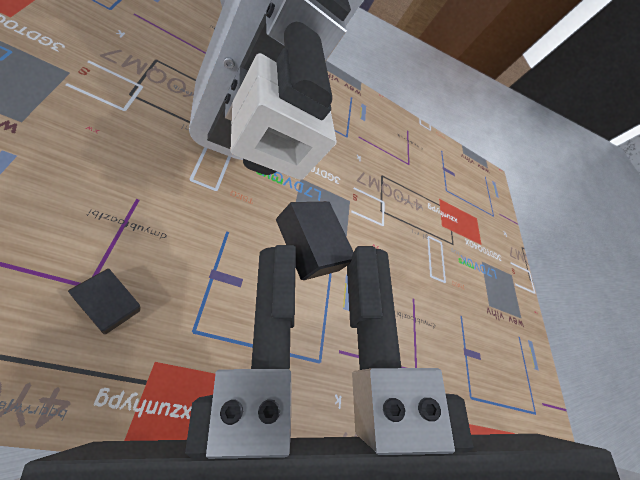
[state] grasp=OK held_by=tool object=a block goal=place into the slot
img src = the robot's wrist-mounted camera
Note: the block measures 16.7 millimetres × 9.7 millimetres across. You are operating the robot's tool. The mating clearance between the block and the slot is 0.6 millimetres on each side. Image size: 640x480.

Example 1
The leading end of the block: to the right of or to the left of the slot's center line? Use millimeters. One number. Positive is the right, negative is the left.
+4.4
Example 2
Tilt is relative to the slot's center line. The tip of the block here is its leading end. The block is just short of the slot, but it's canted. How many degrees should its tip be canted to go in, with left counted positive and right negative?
-17°
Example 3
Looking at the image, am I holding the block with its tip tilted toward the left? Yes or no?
Yes
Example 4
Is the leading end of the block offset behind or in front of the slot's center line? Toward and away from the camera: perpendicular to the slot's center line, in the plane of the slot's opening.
behind
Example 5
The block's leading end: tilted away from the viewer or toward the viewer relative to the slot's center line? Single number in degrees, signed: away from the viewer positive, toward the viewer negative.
-10
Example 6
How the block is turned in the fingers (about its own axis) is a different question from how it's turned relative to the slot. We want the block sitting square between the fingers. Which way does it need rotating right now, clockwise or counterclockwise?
It needs rotating counterclockwise, by 34°.
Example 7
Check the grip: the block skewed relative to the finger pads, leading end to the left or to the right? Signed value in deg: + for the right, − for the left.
-23
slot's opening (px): (284, 147)
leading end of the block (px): (302, 208)
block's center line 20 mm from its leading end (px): (326, 263)
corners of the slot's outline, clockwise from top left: (268, 126), (312, 147), (296, 165), (254, 148)
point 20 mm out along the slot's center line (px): (287, 192)
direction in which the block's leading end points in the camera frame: [-0.39, -0.88, 0.27]
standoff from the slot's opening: 24.5 mm
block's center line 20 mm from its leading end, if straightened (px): (308, 263)
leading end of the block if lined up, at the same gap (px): (288, 203)
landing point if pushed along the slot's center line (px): (296, 154)
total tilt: 20°
